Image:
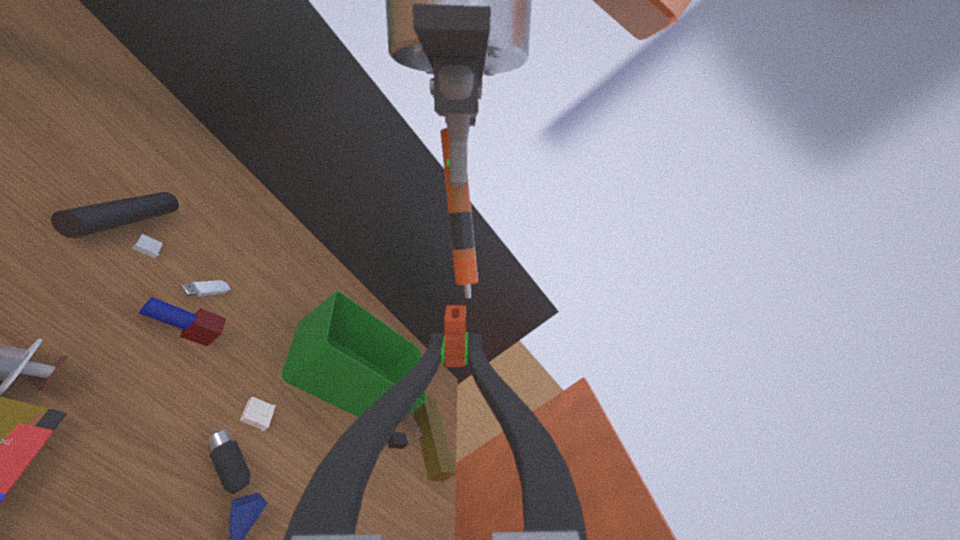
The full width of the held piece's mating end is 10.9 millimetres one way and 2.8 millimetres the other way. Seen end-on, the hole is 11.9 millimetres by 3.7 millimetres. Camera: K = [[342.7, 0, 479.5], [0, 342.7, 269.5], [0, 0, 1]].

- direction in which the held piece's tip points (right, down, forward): [0.09, 0.99, 0.13]
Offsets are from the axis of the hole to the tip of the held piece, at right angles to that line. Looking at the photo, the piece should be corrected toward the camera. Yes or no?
Yes
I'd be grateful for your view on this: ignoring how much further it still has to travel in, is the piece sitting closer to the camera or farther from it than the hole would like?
farther
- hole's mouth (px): [455, 312]
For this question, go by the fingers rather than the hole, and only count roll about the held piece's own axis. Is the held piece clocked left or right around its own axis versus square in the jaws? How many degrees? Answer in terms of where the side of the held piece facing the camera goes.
right, 1°
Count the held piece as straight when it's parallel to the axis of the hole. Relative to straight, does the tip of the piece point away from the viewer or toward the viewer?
toward
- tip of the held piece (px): [468, 296]
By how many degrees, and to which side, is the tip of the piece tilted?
6° to the right
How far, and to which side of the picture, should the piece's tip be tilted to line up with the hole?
6° to the left
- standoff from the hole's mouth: 4.7 mm
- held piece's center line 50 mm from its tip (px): [457, 191]
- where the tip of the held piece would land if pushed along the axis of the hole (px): [468, 305]
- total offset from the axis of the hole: 11.2 mm
